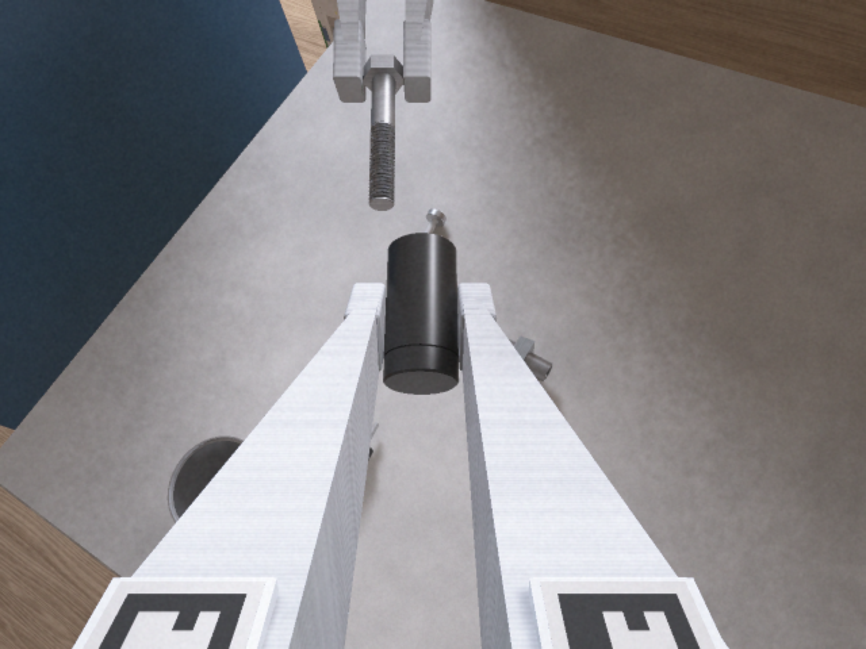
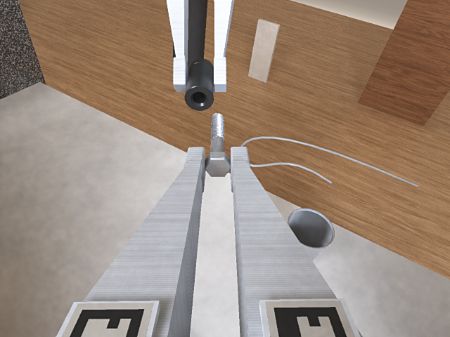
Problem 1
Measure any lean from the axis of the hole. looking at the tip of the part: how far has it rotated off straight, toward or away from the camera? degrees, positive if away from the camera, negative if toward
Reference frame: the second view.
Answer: +7°
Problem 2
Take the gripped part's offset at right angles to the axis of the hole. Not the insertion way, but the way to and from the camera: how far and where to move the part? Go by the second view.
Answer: 1.7 mm closer to the camera
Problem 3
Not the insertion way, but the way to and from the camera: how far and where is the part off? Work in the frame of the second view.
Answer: 1.7 mm too far from the camera
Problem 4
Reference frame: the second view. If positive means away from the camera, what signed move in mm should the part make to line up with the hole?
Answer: -1.7 mm
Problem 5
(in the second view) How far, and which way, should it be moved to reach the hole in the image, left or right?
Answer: 12.7 mm left
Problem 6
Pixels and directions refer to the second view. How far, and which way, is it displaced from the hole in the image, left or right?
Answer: 12.7 mm right
